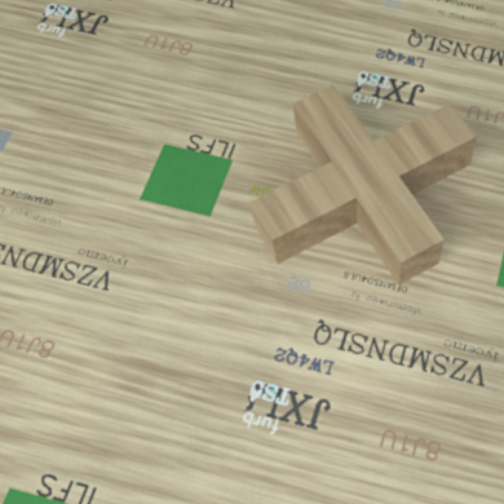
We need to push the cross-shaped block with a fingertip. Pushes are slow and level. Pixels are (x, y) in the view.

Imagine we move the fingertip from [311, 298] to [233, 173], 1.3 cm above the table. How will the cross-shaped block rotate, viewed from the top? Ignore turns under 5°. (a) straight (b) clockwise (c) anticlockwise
b
